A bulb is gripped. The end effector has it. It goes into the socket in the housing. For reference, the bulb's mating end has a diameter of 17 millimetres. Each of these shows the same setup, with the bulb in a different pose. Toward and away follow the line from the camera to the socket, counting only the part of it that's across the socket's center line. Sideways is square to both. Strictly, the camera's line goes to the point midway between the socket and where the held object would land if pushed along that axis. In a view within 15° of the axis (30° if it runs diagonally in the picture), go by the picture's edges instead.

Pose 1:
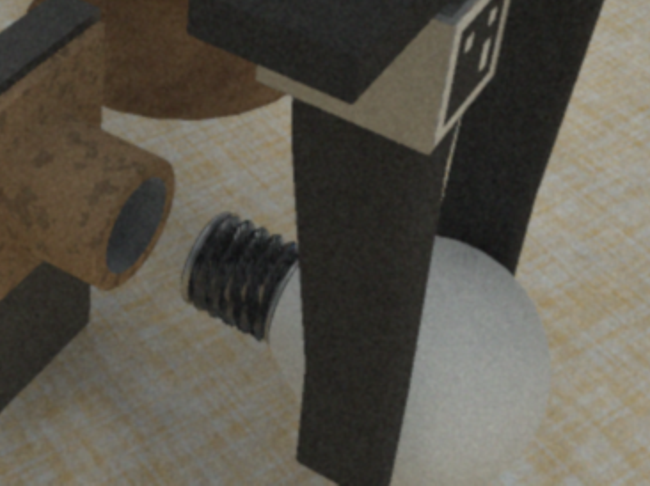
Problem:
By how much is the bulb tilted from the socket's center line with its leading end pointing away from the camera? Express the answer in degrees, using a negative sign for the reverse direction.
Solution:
0.0
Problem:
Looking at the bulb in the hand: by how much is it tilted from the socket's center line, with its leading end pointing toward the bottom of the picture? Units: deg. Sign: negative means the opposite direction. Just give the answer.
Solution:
0.0
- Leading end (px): (206, 256)
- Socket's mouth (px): (136, 225)

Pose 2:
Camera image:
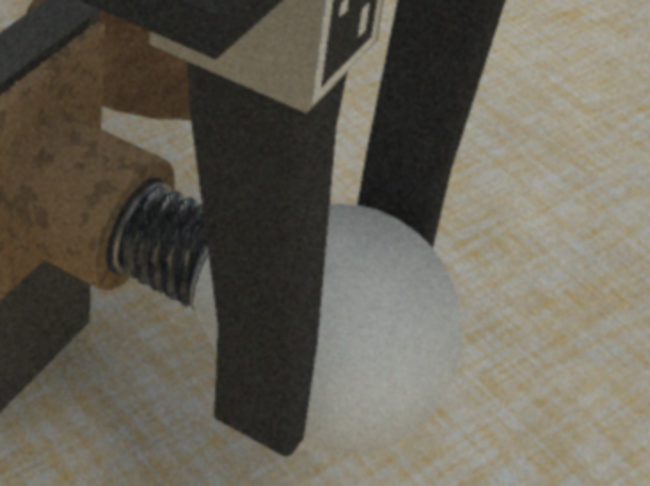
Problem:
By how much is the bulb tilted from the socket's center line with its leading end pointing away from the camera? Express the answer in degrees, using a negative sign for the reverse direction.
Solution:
0.0
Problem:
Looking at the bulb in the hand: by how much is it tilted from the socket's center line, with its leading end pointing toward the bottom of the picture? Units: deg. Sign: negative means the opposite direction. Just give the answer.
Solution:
0.0
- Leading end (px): (137, 225)
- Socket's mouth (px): (136, 225)

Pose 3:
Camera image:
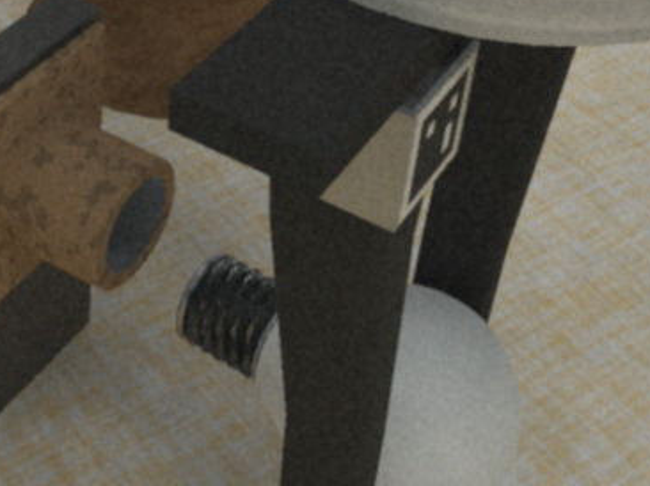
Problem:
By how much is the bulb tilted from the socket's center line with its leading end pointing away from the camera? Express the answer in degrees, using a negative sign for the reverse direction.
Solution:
2.1
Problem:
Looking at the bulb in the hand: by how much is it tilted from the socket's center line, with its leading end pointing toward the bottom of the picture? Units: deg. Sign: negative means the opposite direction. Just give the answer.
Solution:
-2.3
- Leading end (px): (202, 294)
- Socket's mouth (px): (136, 225)

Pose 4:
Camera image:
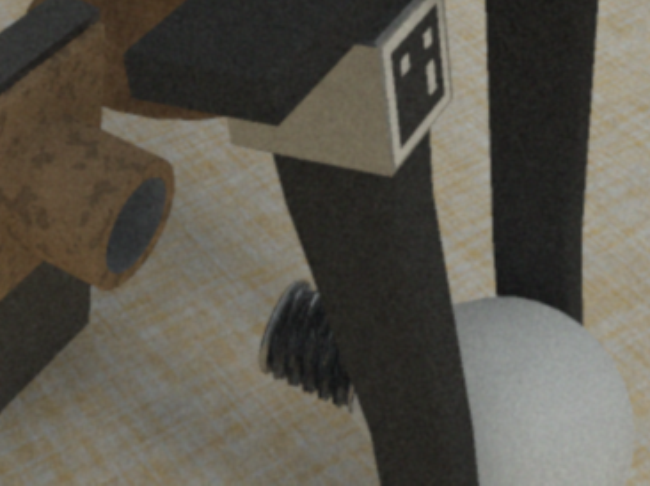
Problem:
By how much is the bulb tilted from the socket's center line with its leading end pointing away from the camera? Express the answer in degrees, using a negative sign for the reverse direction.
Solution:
-2.2
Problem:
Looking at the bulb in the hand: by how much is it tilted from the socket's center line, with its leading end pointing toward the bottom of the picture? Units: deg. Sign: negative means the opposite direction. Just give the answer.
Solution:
2.8
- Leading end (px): (280, 324)
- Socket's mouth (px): (136, 225)

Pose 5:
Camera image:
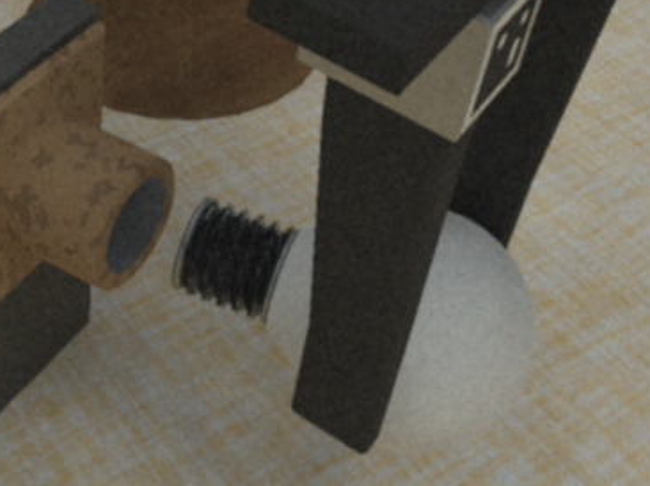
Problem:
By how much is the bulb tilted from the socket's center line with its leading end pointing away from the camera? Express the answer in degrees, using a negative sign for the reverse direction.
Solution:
-10.5
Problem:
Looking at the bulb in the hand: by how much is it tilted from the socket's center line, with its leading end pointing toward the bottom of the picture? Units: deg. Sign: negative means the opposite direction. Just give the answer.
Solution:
5.4
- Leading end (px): (190, 241)
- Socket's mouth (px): (136, 225)

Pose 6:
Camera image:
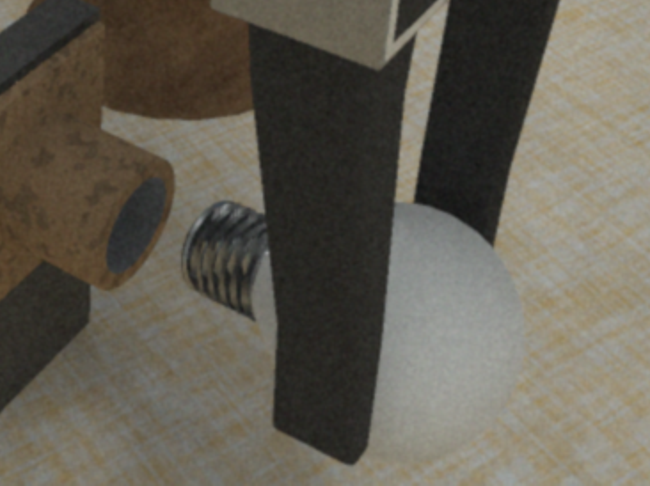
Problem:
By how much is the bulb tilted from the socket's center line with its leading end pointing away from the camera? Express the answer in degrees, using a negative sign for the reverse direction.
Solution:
18.1
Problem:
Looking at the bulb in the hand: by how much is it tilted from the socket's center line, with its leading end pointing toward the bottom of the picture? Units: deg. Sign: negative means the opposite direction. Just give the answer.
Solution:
1.0
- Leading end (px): (213, 245)
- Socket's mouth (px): (136, 225)

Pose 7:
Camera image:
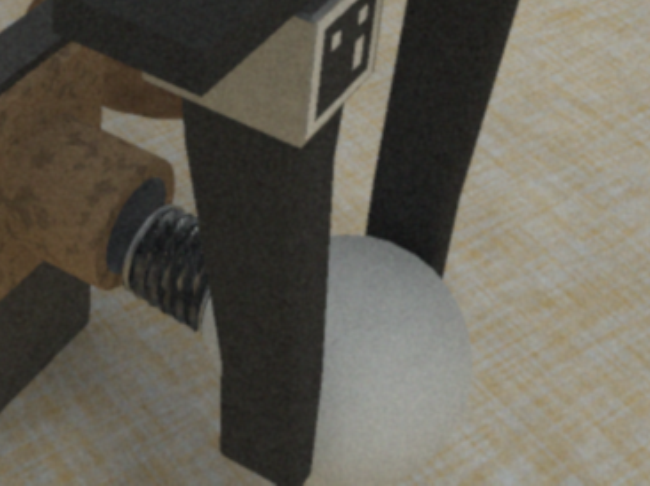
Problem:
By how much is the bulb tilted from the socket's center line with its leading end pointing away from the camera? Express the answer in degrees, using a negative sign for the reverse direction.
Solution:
1.8
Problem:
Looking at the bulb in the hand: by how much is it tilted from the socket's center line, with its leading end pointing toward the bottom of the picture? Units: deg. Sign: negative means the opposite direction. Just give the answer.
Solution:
-2.5
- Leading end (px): (150, 246)
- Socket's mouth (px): (136, 225)

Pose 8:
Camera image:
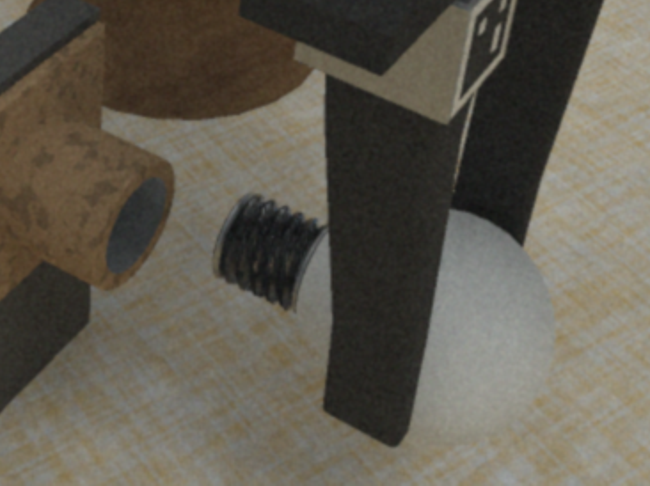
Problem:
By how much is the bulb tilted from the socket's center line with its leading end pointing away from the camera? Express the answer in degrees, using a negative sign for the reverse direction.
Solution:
-1.4
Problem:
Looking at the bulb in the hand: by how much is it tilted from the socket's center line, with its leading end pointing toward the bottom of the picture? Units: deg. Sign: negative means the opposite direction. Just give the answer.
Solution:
1.6
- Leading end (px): (234, 233)
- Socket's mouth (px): (136, 225)
